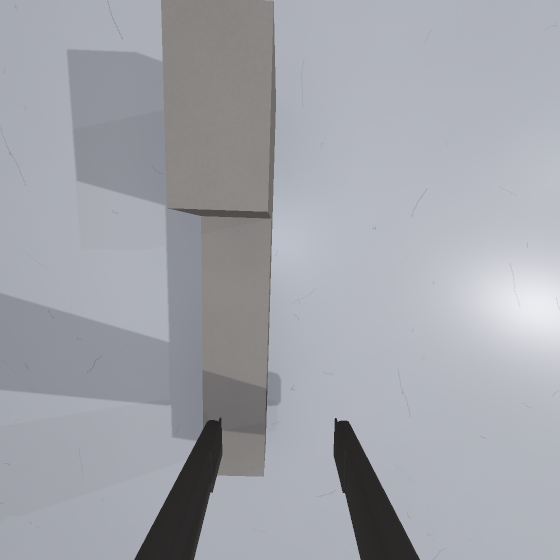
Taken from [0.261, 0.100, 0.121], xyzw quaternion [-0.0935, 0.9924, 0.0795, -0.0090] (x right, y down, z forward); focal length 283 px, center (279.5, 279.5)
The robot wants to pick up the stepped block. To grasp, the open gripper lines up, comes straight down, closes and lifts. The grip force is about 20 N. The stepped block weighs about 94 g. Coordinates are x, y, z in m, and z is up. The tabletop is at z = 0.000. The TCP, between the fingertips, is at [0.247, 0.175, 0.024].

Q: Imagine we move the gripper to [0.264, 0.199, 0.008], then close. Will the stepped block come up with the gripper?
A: Yes.
